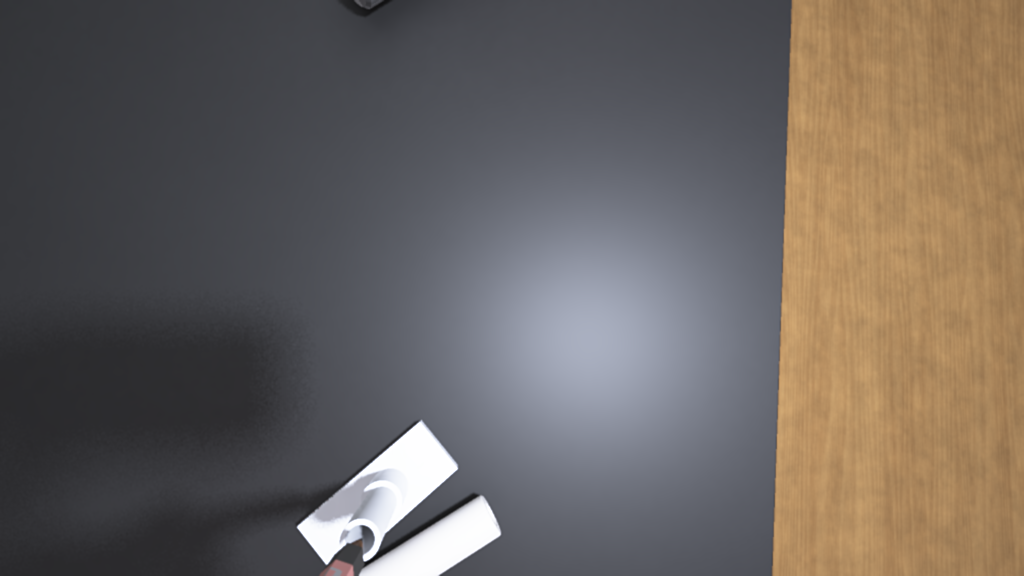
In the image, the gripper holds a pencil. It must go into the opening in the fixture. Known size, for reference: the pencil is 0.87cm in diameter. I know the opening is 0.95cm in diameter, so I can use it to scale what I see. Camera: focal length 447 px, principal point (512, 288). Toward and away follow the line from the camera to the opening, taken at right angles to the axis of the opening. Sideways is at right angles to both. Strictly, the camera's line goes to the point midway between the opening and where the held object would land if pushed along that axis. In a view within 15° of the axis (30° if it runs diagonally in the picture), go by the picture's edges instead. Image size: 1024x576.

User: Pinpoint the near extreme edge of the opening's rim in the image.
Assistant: (367, 526)
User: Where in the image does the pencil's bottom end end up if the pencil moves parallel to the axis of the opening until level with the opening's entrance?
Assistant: (367, 527)
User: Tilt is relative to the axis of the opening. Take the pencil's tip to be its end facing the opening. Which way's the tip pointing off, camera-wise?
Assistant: Away from the camera.
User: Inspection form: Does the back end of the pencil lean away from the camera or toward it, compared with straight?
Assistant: The back end leans 3.3° toward the camera.
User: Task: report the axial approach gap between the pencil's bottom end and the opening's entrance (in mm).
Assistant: 9.4 mm
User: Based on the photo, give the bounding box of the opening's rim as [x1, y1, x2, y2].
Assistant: [344, 525, 374, 556]
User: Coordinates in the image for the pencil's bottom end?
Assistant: (361, 539)
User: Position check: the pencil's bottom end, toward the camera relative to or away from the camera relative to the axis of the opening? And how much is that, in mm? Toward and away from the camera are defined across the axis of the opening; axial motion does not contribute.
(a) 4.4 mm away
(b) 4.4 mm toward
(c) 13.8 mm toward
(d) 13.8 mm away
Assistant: b
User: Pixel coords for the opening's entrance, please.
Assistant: (359, 540)
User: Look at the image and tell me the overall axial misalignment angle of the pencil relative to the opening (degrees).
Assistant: 3.4 degrees
